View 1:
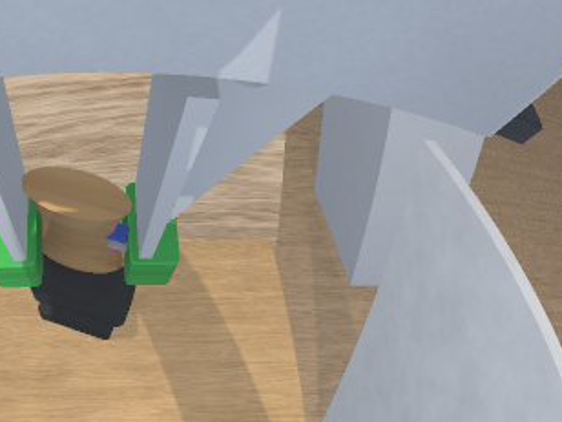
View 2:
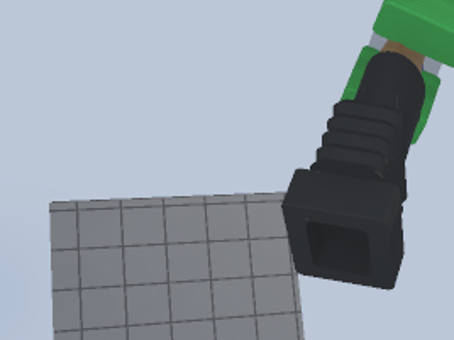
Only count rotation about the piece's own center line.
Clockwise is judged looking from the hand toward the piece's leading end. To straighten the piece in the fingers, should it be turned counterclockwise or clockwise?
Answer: Counterclockwise
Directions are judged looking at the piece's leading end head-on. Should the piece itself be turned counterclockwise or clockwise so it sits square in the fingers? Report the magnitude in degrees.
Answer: Clockwise, 20°
